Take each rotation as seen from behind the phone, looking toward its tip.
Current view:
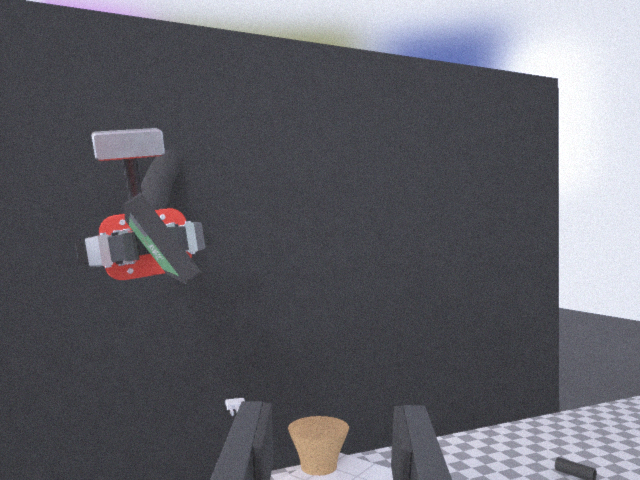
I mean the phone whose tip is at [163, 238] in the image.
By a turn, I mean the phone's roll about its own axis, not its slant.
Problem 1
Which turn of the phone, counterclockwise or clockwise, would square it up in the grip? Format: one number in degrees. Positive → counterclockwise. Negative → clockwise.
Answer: 27.4
